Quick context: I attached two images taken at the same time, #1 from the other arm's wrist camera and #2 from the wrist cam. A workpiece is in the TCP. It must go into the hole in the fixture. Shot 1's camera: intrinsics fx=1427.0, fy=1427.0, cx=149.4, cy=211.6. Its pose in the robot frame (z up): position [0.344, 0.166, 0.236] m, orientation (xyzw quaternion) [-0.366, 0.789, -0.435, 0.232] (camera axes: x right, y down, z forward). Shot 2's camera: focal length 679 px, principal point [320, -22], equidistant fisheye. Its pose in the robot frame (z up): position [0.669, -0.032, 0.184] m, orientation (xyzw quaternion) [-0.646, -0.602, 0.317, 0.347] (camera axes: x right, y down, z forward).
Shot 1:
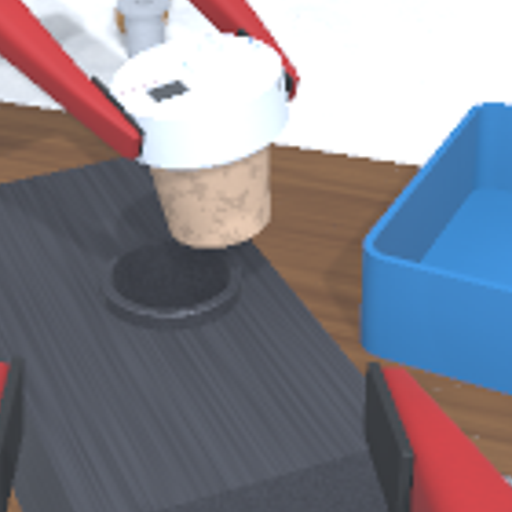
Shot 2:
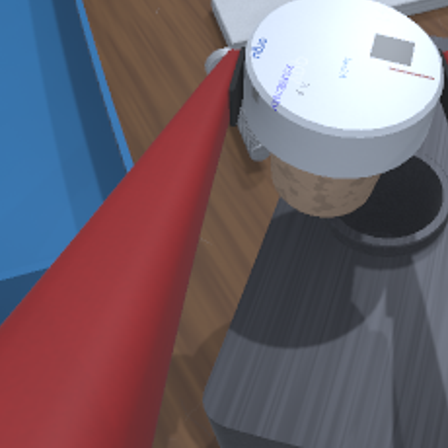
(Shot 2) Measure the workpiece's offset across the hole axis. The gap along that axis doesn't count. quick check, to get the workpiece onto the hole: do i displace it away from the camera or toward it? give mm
away from the camera, 2.8 mm
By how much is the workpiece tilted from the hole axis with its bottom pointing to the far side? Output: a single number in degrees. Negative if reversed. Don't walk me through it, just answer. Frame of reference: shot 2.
3.1
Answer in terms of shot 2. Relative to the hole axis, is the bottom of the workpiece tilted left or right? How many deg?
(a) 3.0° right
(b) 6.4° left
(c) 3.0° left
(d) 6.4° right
b
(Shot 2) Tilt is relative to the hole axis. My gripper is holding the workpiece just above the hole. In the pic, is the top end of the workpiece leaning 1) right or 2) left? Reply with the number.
1
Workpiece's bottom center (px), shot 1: [219, 218]
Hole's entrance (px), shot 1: [171, 274]
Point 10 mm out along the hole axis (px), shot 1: [169, 238]
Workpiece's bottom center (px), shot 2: [323, 173]
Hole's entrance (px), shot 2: [386, 191]
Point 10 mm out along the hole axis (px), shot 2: [389, 165]
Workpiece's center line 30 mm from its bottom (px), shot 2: [340, 88]
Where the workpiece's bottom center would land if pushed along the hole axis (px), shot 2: [322, 195]
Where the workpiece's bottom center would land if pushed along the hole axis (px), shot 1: [220, 249]
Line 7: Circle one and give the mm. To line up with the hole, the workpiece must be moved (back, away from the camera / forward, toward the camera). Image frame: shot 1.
Forward, toward the camera, 10.1 mm
